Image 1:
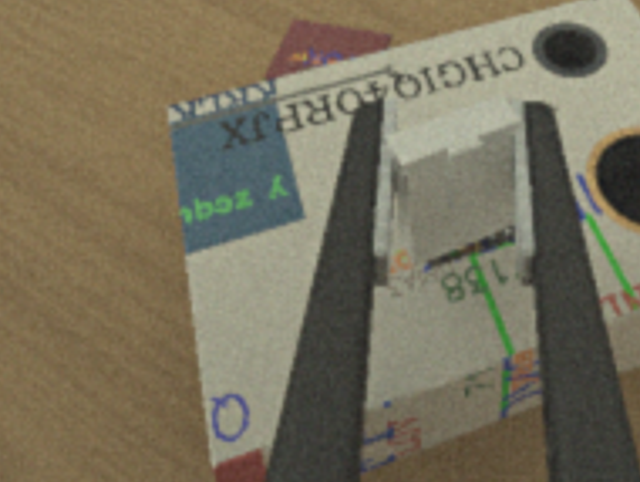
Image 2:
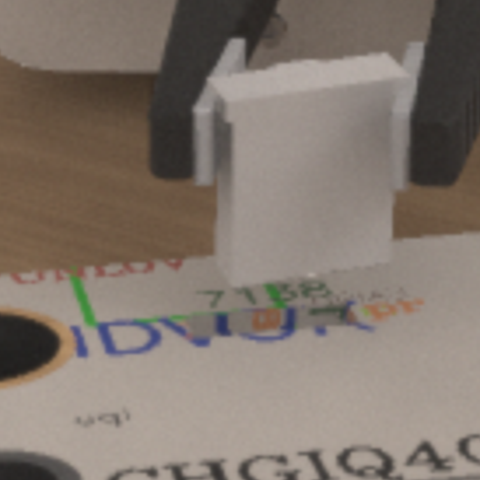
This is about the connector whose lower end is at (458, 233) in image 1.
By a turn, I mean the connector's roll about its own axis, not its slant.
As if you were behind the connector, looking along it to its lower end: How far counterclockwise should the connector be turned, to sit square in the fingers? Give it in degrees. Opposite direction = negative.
-25.6
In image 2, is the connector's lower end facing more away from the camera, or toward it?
Away
